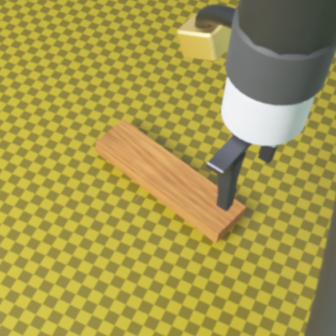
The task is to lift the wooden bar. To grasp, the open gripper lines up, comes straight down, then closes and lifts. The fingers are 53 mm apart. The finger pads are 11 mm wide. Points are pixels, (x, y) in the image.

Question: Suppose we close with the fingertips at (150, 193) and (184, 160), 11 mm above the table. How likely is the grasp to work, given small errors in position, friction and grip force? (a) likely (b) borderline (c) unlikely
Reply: a
